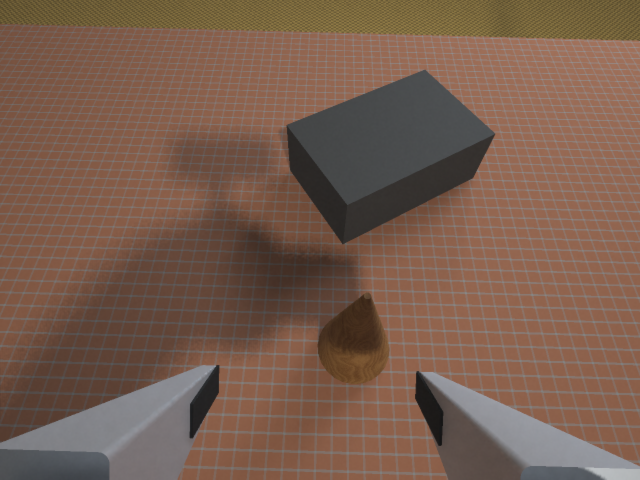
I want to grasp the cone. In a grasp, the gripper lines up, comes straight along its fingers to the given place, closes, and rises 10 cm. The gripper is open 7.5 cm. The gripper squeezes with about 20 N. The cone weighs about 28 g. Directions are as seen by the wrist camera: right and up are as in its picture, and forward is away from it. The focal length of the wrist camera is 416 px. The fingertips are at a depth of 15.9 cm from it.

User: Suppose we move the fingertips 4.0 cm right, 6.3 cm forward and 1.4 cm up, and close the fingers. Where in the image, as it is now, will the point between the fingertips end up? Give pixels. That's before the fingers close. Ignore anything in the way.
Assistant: (392, 314)

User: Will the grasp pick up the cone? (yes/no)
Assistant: yes

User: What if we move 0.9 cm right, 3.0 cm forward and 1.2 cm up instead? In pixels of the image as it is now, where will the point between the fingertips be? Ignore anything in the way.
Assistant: (336, 332)

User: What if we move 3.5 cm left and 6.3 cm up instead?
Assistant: (224, 217)

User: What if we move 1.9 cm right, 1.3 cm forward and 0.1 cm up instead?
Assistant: (363, 368)

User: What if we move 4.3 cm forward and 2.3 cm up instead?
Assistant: (317, 303)
